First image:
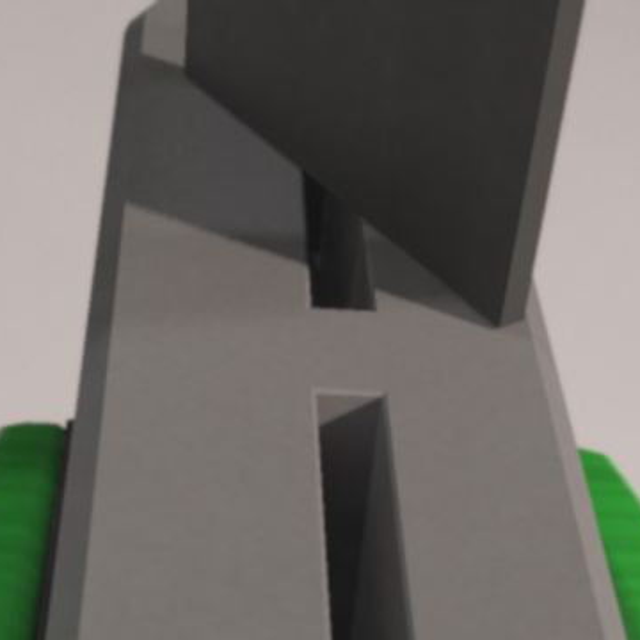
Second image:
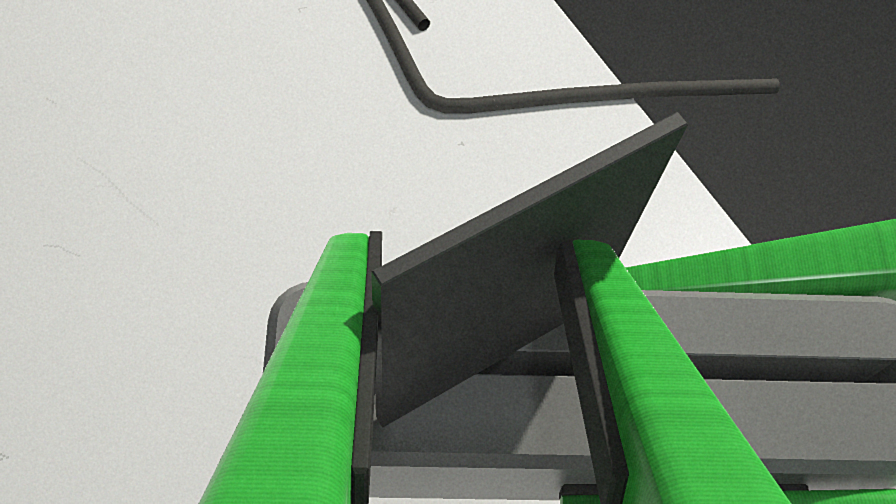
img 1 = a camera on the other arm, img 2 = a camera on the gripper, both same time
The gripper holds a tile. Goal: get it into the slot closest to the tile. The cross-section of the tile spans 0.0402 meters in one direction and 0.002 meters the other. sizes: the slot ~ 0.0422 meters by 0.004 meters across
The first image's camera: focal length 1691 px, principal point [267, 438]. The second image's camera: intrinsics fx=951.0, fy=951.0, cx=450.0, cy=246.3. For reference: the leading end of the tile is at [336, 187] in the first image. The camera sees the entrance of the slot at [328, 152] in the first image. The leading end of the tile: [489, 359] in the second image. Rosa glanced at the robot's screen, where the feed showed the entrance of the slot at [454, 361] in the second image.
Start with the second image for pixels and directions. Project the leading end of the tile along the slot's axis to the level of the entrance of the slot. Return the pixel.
[489, 359]
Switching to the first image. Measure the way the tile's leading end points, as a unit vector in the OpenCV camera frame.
[-0.07, 0.79, 0.61]
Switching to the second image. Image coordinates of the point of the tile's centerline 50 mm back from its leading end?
[532, 210]
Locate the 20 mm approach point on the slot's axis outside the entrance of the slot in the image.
[464, 313]
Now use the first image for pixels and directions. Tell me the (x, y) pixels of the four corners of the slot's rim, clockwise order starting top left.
[294, 31], [341, 34], [372, 309], [310, 306]
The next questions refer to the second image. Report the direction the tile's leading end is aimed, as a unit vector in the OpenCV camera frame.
[-0.06, 0.44, 0.90]
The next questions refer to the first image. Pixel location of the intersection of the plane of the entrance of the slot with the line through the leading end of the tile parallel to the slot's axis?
[335, 188]
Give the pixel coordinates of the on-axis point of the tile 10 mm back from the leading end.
[349, 58]
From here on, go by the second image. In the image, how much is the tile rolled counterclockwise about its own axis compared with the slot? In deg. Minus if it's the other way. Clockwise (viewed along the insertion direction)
32
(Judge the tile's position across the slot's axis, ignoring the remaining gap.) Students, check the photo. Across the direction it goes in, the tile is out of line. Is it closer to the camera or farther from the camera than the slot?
Farther
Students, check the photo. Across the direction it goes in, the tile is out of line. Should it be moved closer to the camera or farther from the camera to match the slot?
Closer
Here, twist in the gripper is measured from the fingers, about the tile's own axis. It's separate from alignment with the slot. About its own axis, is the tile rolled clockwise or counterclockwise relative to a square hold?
counterclockwise
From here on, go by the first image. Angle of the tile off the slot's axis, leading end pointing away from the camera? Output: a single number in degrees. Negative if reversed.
0
